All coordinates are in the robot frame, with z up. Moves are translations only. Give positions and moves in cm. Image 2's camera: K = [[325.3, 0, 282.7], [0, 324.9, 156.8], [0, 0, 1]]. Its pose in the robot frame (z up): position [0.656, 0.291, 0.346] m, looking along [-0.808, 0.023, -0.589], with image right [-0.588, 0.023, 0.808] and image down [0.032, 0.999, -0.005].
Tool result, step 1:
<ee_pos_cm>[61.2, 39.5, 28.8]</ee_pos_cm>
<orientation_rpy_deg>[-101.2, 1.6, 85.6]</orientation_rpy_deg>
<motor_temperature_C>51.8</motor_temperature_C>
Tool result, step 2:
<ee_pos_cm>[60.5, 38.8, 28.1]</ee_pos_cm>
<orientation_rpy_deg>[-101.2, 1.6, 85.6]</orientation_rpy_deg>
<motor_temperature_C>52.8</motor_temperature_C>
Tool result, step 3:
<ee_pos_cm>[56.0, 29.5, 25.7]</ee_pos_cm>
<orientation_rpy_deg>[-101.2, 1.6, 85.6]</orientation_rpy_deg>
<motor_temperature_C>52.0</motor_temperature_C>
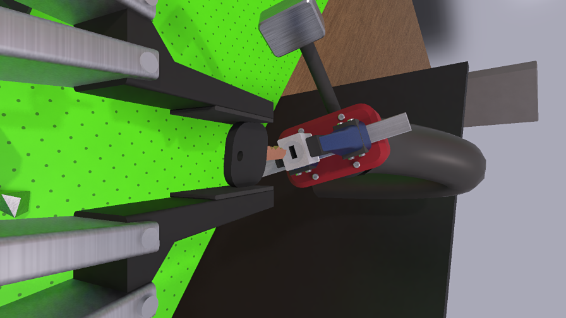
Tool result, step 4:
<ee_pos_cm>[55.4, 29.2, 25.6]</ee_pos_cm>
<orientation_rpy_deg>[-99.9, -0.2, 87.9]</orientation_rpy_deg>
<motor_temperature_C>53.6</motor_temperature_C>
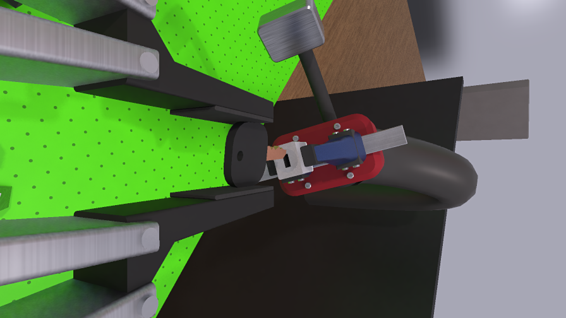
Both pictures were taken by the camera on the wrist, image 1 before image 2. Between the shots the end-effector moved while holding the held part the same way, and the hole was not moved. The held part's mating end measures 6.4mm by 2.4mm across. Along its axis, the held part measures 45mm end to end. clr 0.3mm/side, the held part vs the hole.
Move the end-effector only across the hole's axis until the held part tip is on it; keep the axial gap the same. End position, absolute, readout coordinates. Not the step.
[55.5, 29.7, 25.3]
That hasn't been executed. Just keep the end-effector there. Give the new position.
[55.4, 29.2, 25.6]
